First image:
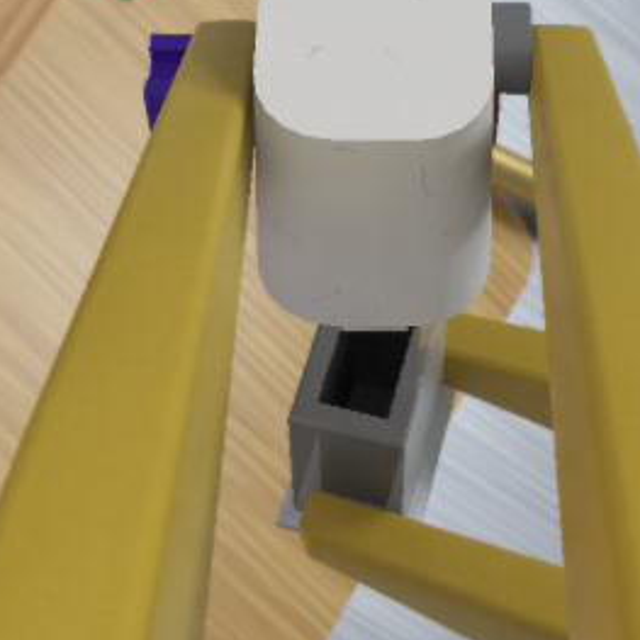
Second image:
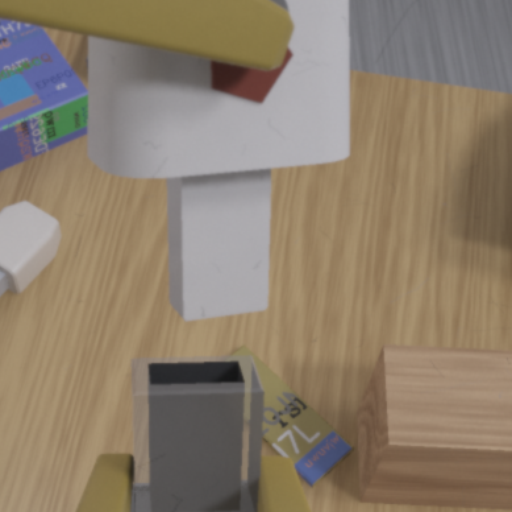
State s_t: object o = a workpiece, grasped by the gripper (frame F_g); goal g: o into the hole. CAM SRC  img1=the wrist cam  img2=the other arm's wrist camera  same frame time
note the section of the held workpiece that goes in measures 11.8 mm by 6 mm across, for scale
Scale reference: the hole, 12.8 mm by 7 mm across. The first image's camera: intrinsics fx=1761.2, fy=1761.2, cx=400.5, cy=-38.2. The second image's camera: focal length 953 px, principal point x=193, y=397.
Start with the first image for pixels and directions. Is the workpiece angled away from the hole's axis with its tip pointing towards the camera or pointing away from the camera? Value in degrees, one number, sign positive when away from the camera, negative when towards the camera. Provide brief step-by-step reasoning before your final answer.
If it were straight, the workpiece would be seen about 30° from end-on
It's seen about 29° from end-on
Its tail end leans 30 - 29 = 1° towards the camera, so its tip points away from the camera
Answer: +1
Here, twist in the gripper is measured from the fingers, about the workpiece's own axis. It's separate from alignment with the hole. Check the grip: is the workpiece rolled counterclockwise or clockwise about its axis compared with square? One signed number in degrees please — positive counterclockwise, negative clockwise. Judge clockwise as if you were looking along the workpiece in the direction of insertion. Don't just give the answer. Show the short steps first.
Across its tip, its midline runs from x=346, y=276 to x=405, y=277
Square in the fingers, that would run from x=346, y=276 to x=405, y=277
So it's rolled about 0°
Answer: 0
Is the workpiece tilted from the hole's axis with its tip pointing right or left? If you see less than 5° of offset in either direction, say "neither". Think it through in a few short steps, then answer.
Tip at x=375, y=277
30 mm back along its center line: x=375, y=97
If it were straight, that would be at x=377, y=91
The difference has a component of 1.7 px left
At about 12.2 px/mm, that's 1.7 / 12.2 = 0.1 mm
Its tail end leans asin(0.1 / 30) = 0° that way
Answer: neither
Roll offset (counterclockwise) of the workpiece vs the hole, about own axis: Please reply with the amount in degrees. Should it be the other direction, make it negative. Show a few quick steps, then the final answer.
Across its tip, its midline runs from x=346, y=276 to x=405, y=277
Matched to the hole, that would run from x=347, y=270 to x=404, y=284
So it's rolled about 14° counterclockwise
Answer: +14
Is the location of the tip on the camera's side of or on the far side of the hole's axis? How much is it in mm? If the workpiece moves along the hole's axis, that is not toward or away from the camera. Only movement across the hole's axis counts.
Far side, 3.0 mm
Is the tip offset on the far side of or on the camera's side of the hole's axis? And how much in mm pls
Far side, 3.0 mm
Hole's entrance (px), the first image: x=370, y=352
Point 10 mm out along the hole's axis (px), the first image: x=370, y=301
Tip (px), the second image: x=218, y=308
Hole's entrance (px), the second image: x=195, y=372
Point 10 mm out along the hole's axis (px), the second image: x=196, y=304
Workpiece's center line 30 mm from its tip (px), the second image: x=218, y=73
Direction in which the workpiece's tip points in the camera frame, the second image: [0.01, 0.89, 0.45]
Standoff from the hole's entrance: 9.3 mm
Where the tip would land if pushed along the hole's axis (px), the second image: x=216, y=371
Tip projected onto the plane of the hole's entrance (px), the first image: x=375, y=324
